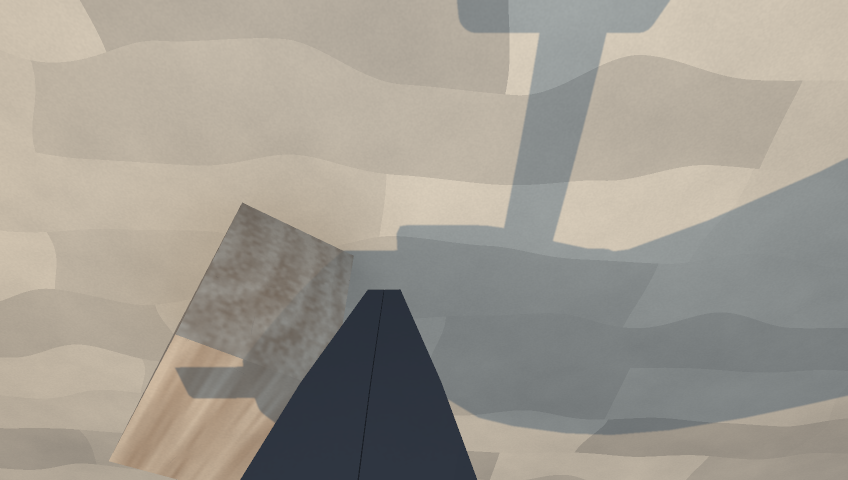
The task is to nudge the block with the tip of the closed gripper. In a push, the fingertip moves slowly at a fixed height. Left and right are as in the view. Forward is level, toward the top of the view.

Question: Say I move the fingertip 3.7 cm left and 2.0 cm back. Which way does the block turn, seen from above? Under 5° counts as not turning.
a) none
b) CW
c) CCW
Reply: c

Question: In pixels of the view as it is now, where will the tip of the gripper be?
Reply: (252, 347)

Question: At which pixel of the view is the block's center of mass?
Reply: (239, 351)

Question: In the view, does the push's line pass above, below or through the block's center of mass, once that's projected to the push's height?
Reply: Above it
